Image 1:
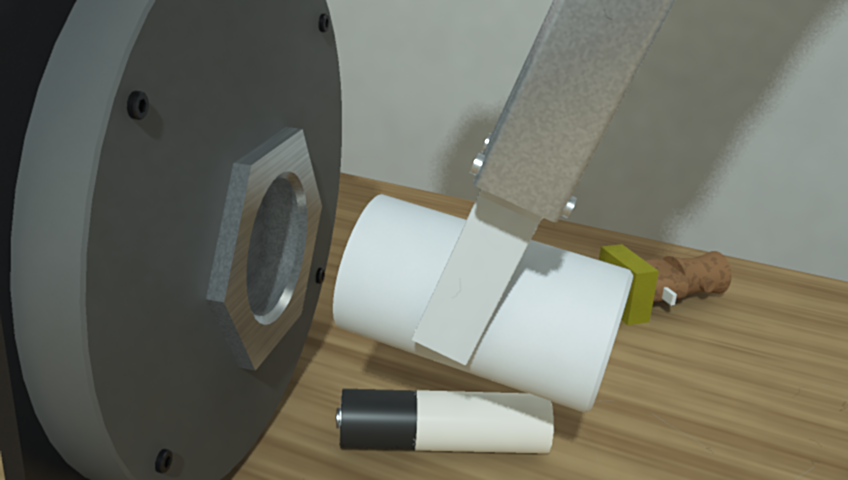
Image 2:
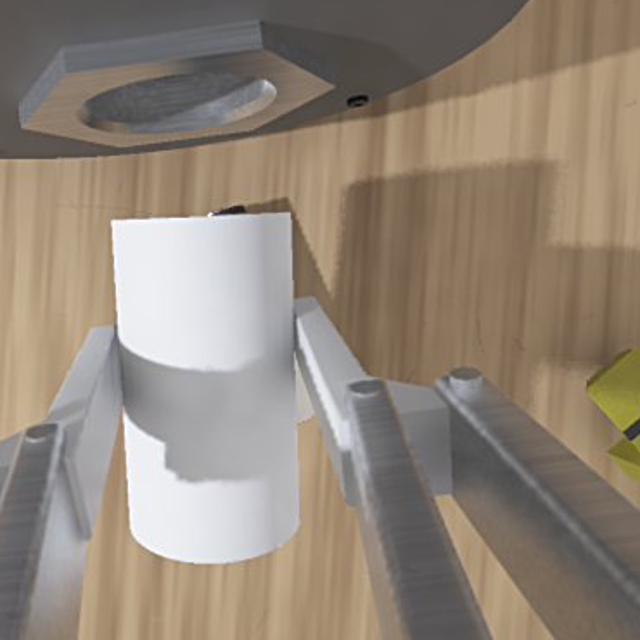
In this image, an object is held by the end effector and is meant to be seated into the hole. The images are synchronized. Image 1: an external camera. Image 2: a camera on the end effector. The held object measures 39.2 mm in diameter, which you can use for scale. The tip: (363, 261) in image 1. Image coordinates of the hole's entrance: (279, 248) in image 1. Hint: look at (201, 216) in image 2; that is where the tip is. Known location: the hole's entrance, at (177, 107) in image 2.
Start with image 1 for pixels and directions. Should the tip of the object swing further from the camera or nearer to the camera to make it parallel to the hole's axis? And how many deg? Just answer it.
1° nearer

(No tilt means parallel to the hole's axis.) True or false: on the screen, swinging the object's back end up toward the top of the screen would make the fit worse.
False

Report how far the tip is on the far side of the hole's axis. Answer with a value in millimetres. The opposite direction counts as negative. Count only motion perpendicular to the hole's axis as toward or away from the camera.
2.7

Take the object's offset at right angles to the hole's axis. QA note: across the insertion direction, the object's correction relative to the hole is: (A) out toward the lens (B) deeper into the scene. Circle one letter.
A
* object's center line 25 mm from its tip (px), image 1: (446, 288)
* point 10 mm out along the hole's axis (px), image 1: (312, 253)
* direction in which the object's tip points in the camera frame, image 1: [-0.93, -0.29, 0.21]
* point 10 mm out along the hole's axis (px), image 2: (182, 153)
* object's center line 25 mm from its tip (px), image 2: (206, 328)
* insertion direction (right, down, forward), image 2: [-0.12, -0.99, 0.00]
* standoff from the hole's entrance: 24.0 mm
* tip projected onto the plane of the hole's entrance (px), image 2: (188, 107)
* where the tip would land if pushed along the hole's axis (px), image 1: (282, 248)

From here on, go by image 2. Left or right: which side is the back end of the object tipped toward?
Left

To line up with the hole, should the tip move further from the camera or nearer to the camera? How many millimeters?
1.0 mm nearer

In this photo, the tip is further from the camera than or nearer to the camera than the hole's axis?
further
